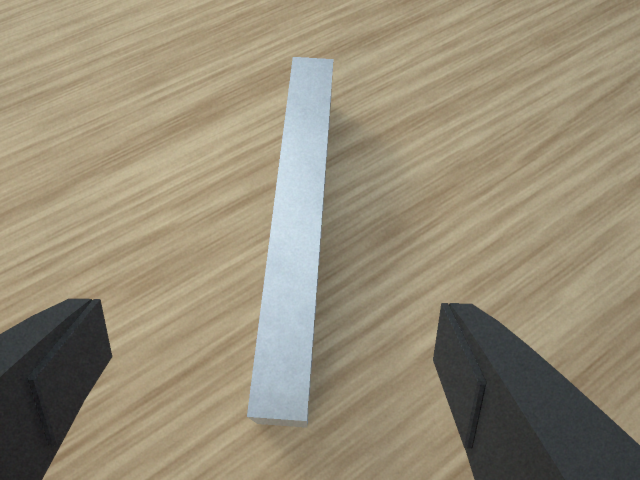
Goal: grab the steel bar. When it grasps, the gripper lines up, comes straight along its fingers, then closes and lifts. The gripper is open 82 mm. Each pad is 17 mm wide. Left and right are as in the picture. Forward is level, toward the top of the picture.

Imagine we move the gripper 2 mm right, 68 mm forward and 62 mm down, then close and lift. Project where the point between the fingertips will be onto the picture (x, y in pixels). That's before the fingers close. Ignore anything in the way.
(294, 213)

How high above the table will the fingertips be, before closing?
15 mm

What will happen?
It's held firmly, and lifts cleanly.
